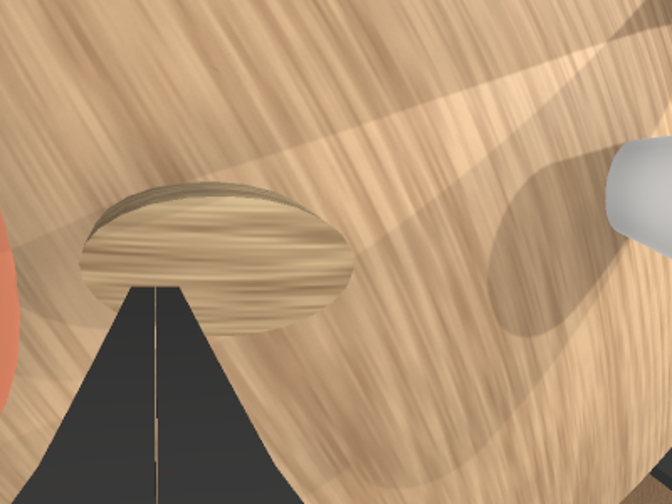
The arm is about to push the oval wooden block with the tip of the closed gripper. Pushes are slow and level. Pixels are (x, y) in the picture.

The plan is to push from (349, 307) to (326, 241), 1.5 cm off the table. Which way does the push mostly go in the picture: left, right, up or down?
up

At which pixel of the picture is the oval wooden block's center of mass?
(215, 255)

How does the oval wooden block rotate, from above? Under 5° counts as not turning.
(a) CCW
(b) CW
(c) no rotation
a
